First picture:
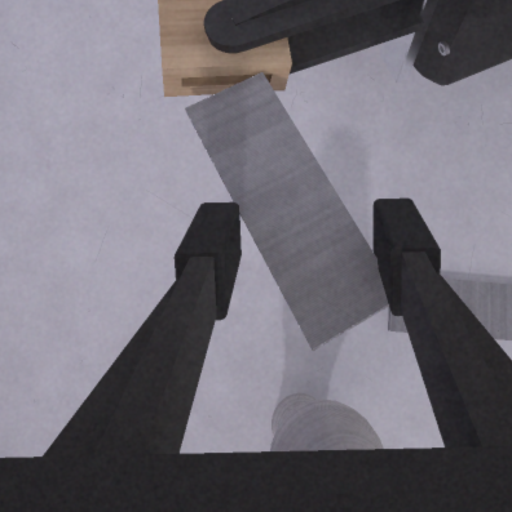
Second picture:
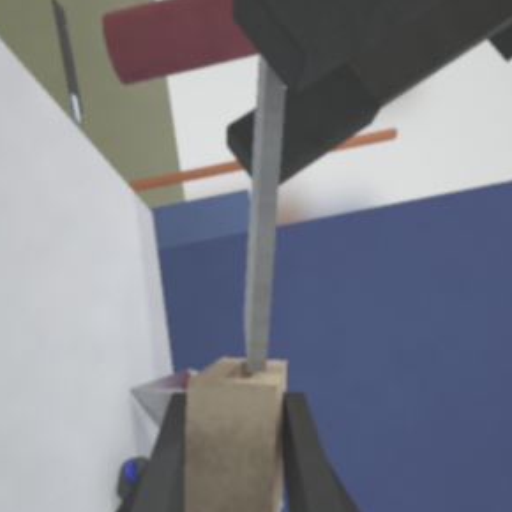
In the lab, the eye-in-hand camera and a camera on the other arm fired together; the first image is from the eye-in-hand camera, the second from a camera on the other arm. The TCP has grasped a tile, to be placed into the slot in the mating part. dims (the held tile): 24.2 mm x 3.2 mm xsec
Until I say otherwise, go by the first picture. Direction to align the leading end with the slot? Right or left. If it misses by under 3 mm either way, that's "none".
none

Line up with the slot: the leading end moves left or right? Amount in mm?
right, 1.1 mm

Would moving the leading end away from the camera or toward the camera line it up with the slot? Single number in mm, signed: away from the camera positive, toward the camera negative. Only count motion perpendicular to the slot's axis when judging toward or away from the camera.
1.6

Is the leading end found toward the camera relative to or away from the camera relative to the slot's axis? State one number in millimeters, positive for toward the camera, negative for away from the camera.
1.6

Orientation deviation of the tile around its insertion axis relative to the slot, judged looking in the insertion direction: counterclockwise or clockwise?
counterclockwise

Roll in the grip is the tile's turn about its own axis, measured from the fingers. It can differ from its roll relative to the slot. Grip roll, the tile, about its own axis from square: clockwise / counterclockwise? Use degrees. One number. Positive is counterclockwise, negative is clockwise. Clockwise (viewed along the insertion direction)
0

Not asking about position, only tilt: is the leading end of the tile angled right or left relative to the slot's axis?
left
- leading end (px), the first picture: (224, 92)
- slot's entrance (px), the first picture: (227, 80)
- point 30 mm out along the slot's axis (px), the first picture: (238, 175)
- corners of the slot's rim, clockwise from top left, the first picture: (181, 78), (272, 73), (270, 82), (181, 87)
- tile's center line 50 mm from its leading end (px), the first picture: (310, 243)
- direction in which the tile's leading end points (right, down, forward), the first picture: [-0.49, -0.78, 0.39]
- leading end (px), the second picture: (253, 344)
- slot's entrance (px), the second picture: (245, 368)
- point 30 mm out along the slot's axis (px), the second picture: (250, 222)
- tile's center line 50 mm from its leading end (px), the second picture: (269, 88)
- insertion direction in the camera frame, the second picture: [-0.04, 1.00, -0.07]
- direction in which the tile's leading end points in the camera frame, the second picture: [-0.05, 0.96, 0.27]
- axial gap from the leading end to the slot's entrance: 4.8 mm
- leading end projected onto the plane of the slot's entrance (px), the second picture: (252, 368)
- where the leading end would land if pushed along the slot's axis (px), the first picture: (223, 77)
